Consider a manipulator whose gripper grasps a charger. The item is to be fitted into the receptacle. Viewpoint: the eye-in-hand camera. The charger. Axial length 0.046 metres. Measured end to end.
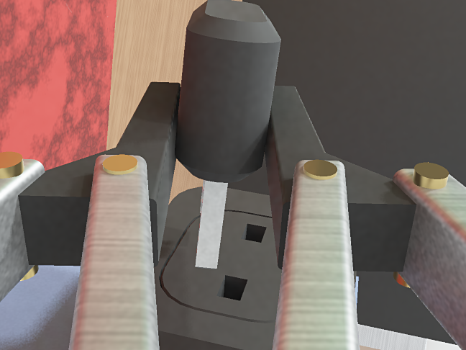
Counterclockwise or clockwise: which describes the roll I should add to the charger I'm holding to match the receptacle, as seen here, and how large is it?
Clockwise, 14°.

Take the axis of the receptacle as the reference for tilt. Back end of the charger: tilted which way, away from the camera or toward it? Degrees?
Away from the camera, 4°

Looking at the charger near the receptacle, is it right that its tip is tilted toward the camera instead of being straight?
Yes

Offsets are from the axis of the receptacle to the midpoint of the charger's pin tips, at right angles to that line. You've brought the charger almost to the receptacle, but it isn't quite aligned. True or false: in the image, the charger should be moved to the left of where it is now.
False

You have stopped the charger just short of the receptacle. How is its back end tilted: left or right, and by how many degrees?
Right, 2°

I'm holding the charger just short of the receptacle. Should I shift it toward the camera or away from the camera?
I should shift it away from the camera.

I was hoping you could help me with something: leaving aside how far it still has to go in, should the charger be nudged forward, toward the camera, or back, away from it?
back

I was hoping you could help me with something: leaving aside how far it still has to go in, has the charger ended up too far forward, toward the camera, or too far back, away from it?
forward
